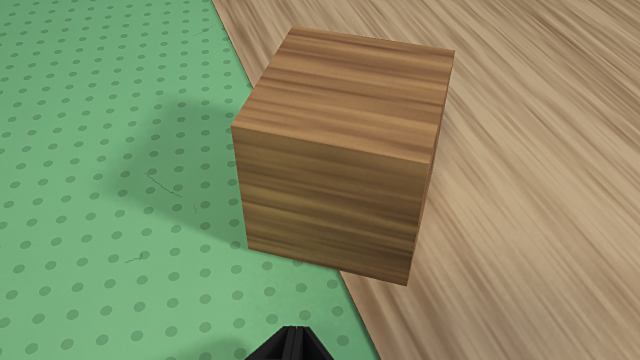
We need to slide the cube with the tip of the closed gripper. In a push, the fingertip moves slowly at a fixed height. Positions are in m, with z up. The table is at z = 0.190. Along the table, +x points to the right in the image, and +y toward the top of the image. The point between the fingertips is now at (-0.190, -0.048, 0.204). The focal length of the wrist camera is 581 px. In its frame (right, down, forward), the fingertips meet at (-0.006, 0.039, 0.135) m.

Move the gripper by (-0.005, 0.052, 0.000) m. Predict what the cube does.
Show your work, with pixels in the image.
The push goes from (296, 347) to (285, 188).
In the image, it goes mostly up.
The center of mass is at (348, 152). Projected to the push's height, it's at (347, 177).
The push's line passes left of the center of mass.
Pushing up, left of the center of mass, turns it clockwise.
Answer: It slides, and turns clockwise by about 25° (seen from above).
